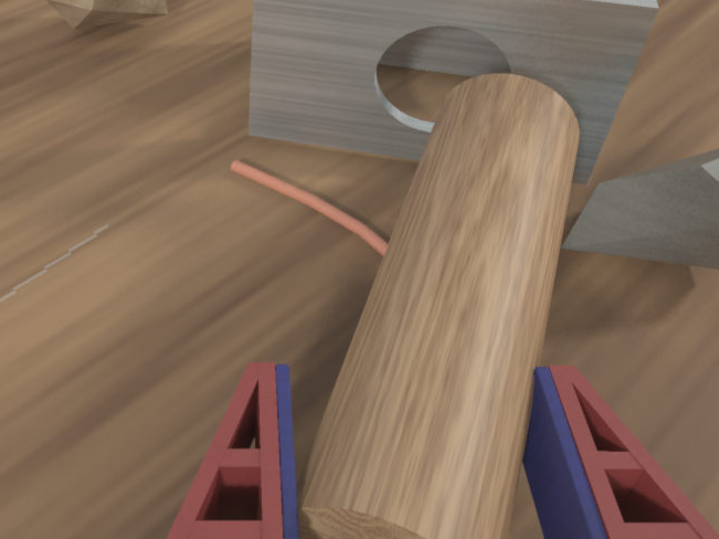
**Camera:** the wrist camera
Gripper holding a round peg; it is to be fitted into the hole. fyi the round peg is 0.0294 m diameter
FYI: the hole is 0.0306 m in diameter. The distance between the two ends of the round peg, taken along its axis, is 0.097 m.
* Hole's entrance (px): [441, 82]
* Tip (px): [506, 129]
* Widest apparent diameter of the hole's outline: 137 px
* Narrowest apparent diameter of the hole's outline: 107 px
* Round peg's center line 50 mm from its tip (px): [456, 306]
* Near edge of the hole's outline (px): [438, 26]
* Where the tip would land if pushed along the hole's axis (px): [503, 92]

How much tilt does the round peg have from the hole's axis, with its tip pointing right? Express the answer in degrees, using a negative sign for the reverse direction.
12

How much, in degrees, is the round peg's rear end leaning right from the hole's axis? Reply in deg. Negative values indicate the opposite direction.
-12

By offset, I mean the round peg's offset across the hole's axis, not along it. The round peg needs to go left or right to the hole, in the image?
Left

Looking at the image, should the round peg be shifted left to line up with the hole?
Yes

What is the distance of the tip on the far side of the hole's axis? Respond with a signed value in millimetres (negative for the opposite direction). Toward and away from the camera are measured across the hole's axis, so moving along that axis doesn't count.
3.5
